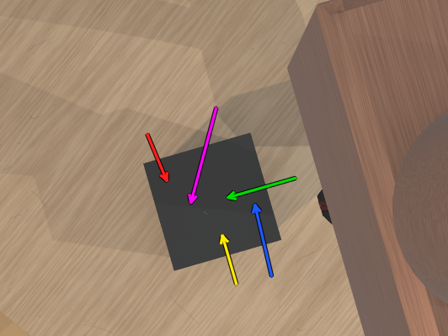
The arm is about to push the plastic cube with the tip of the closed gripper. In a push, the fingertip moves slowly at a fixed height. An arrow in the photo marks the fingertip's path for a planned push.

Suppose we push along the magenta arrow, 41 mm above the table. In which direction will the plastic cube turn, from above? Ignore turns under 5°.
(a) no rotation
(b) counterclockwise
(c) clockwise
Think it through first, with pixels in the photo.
The push goes from [216, 108] to [190, 202].
In the photo, it goes mostly down.
The center of mass is at [213, 201].
The push's line passes left of the center of mass.
Pushing down, left of the center of mass, turns it counterclockwise.
Answer: b
